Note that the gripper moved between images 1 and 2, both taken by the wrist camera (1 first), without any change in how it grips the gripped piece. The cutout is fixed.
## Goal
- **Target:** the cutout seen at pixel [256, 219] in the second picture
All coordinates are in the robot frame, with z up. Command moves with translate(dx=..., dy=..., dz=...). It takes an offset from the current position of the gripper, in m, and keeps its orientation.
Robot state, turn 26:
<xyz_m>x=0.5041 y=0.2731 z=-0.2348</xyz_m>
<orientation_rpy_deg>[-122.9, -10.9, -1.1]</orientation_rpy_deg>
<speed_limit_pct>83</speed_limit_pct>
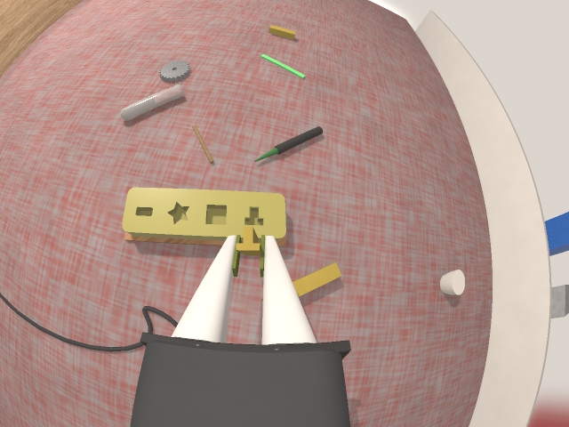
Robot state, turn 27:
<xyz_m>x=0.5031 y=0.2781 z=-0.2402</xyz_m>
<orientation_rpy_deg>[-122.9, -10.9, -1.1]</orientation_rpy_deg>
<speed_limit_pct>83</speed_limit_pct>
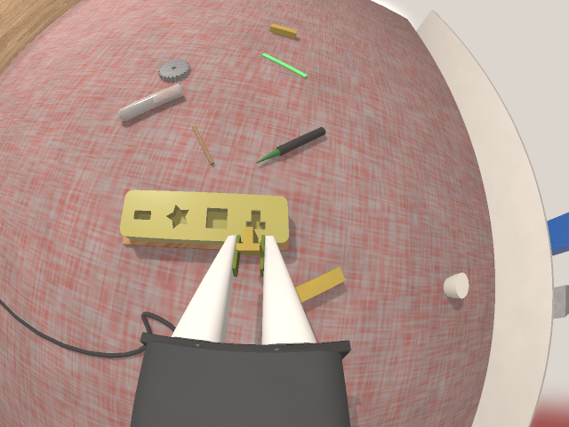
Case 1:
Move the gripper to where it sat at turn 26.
translate(dx=0.0010, dy=-0.0050, dz=0.0054)
